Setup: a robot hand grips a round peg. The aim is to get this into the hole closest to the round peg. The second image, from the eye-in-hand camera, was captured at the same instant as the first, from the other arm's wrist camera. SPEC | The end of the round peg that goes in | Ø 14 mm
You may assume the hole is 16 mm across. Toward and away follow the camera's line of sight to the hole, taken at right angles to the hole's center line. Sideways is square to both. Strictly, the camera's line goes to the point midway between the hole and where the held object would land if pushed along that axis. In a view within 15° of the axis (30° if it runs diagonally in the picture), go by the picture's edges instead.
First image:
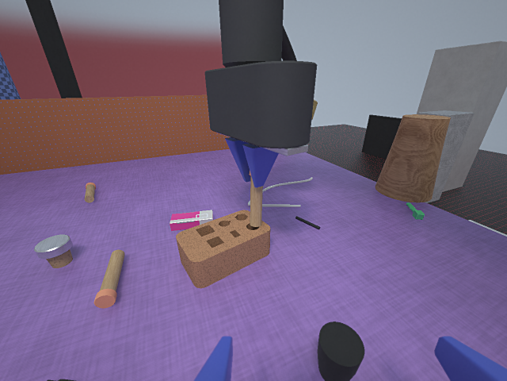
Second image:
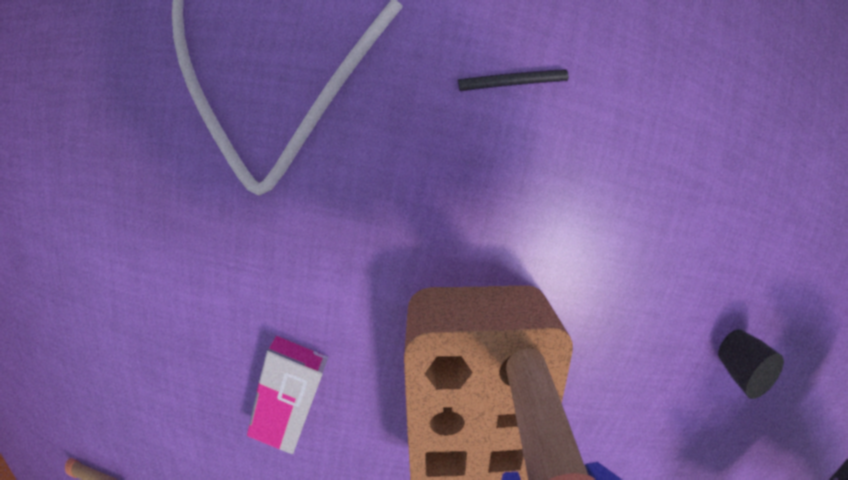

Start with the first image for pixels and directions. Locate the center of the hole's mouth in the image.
(252, 226)
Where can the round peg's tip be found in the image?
(255, 224)
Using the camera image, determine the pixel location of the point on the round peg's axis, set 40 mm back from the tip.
(256, 192)
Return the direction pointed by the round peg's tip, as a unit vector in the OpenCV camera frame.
[-0.02, 0.94, 0.33]
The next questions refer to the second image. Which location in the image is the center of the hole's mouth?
(520, 370)
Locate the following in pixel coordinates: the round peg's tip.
(526, 366)
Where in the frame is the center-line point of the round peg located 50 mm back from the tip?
(554, 464)
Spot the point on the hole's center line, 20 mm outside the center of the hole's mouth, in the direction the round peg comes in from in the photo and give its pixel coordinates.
(533, 406)
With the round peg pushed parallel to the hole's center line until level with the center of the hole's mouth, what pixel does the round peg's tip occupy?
(524, 362)
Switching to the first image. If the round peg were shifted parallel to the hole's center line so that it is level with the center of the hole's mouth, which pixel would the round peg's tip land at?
(255, 225)
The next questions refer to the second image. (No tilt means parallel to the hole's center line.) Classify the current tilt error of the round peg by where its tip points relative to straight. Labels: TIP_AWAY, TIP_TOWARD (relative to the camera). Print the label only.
TIP_AWAY
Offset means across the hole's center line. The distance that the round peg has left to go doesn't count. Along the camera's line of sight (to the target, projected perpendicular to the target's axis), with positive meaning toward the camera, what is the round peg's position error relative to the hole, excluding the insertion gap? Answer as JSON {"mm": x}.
{"mm": 3}
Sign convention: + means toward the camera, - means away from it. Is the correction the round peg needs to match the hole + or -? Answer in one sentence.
The correction is -.
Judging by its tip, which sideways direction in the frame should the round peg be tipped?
Left
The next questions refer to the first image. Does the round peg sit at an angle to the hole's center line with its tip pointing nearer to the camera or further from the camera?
nearer
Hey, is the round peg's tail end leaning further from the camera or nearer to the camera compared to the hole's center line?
further
